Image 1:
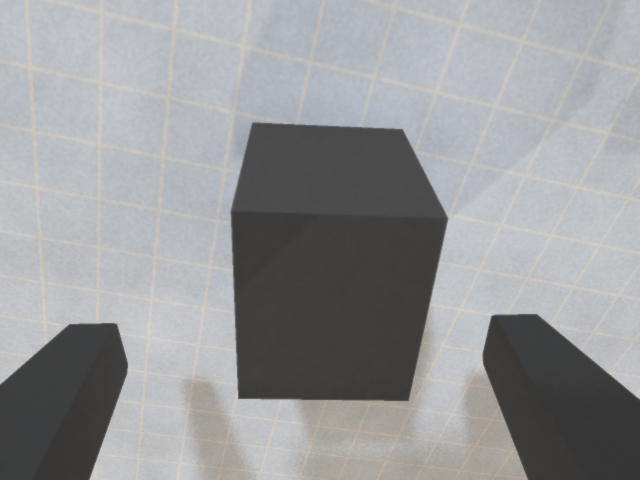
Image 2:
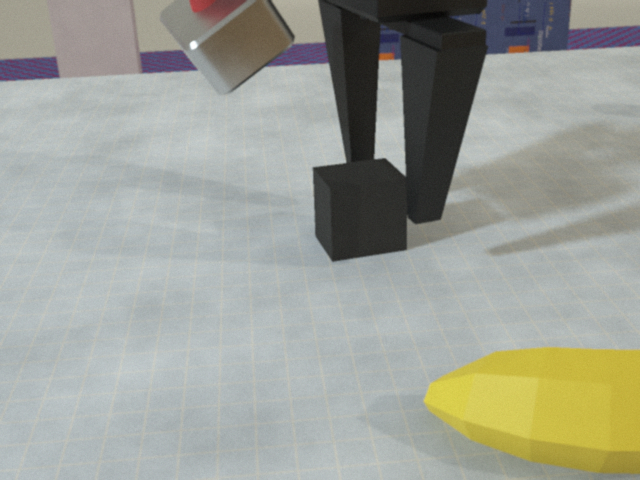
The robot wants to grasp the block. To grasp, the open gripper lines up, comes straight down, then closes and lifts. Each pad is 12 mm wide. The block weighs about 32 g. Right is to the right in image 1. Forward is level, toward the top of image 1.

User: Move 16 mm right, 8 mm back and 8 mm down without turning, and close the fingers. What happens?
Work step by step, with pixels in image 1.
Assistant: Open fingertips: [222, 343] and [543, 336]
Their height above the table: 17 mm
Way in: clear.
The fingers overlap it by 18 mm from their tips.
They only catch its edge, so the first finger pushes it aside.
Answer: A finger catches its edge, and pushes it aside.

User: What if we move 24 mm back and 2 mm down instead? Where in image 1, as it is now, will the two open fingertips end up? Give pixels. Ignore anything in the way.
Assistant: [149, 425] and [463, 416]

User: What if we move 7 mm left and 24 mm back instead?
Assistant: [110, 434] and [430, 425]

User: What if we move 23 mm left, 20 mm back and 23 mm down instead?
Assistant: [71, 341] and [348, 335]

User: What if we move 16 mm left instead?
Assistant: [30, 346] and [397, 337]
